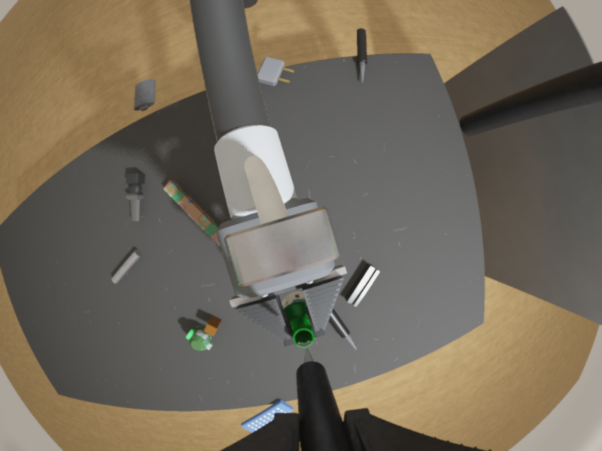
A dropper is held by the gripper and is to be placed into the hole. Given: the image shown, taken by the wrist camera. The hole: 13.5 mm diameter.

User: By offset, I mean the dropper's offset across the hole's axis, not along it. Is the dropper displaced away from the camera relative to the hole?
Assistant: Yes
